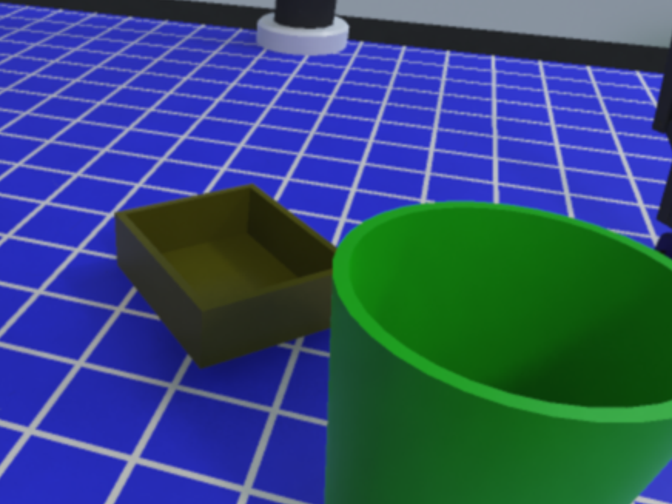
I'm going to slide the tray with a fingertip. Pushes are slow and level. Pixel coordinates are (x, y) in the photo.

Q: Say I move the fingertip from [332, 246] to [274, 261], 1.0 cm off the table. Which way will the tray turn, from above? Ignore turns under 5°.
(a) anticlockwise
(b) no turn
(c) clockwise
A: b
